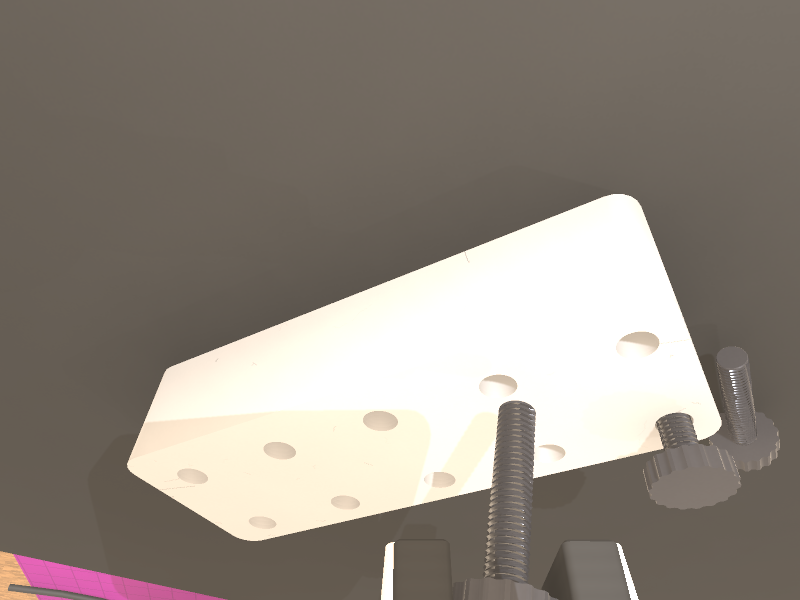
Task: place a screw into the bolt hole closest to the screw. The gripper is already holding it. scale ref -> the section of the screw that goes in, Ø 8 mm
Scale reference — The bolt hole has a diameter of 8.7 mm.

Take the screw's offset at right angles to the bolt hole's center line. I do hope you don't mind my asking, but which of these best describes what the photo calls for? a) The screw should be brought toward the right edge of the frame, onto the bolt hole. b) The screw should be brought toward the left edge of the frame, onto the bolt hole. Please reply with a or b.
b
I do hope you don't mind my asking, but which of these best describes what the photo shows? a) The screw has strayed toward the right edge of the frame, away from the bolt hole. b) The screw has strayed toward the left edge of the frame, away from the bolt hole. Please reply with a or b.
a
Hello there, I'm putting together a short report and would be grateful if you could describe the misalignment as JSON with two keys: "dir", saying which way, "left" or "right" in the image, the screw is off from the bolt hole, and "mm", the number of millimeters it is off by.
{"dir": "right", "mm": 3.7}
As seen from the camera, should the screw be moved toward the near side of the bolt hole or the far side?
far
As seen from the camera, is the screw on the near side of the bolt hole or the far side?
near
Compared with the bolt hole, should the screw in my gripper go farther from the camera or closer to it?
It should go farther from the camera.
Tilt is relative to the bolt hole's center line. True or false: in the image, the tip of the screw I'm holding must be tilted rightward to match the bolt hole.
False
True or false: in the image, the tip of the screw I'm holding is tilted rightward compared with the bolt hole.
True
